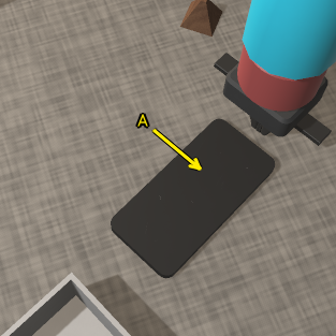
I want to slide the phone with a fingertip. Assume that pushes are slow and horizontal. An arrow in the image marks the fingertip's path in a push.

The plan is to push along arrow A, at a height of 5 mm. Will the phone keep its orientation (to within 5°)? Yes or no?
No
